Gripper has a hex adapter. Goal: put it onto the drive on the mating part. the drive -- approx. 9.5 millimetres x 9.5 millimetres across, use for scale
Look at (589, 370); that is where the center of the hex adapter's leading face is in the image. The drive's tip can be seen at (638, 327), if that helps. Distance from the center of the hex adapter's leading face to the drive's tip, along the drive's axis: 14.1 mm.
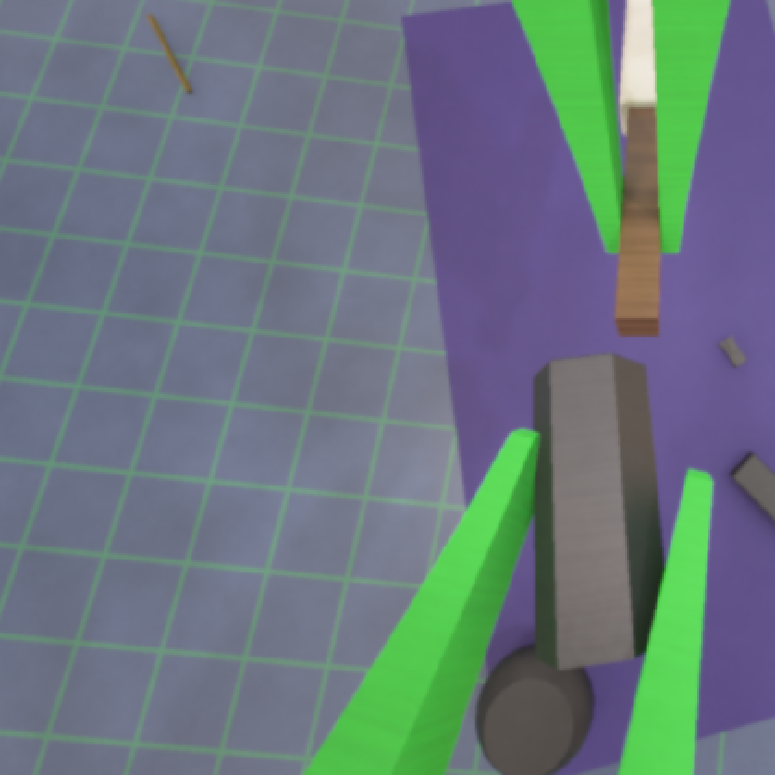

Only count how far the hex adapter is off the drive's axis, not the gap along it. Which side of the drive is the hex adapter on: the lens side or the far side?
the lens side
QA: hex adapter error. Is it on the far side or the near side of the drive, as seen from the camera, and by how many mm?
Near side, 10.3 mm
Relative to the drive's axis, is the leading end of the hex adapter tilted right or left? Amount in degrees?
left, 7.3°
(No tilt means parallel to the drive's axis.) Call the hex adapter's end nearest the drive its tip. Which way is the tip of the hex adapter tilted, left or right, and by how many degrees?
Left, 7.3 degrees
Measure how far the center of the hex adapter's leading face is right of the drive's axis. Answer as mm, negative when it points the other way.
-9.3
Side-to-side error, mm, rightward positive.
-9.3 mm
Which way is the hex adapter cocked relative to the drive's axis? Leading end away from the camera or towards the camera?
towards
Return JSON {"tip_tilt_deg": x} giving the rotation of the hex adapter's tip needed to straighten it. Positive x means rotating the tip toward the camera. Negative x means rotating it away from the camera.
{"tip_tilt_deg": -3.7}
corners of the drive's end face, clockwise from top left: (614, 318), (658, 318), (660, 336), (618, 336)
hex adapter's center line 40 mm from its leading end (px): (602, 612)
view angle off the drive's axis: 65.3°
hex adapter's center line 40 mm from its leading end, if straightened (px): (568, 617)
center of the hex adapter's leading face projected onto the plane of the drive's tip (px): (594, 303)
